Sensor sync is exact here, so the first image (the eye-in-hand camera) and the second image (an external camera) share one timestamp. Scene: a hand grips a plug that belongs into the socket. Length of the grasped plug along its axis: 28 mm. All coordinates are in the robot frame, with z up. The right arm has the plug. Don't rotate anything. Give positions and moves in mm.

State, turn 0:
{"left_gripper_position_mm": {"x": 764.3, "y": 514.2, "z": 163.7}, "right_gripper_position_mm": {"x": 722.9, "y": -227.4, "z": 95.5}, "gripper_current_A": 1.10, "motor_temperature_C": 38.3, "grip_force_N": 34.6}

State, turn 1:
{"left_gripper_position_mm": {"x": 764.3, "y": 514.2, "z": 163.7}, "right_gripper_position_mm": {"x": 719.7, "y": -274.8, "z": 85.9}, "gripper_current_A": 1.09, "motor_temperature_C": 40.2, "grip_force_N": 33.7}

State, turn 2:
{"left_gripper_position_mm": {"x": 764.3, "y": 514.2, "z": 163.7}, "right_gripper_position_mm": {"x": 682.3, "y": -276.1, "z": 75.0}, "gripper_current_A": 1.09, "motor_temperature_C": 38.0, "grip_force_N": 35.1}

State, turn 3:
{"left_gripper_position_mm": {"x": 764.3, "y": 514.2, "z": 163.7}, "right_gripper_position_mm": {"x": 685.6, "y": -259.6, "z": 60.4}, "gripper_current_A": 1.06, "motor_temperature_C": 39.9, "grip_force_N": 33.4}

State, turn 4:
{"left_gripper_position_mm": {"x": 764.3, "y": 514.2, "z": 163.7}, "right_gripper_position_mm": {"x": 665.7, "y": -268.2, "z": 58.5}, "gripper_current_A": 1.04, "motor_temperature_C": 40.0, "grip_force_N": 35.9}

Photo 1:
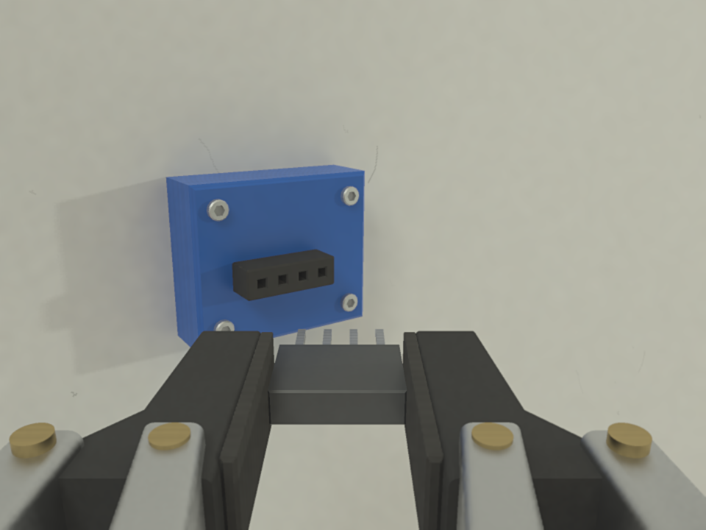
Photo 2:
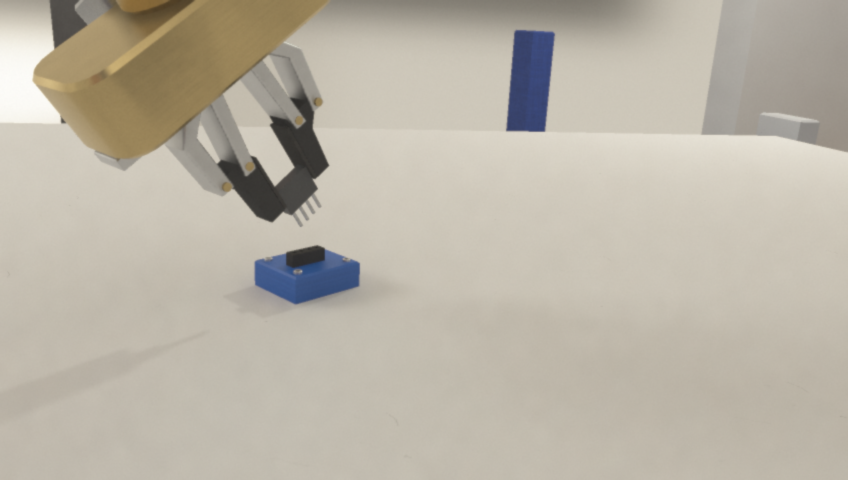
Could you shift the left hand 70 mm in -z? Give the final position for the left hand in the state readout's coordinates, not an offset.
{"x": 764.3, "y": 514.2, "z": 93.7}
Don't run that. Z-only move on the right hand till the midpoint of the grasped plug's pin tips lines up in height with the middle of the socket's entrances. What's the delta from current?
{"x": 0.0, "y": 0.0, "z": -20.6}
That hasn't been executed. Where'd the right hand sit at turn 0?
{"x": 722.9, "y": -227.4, "z": 95.5}
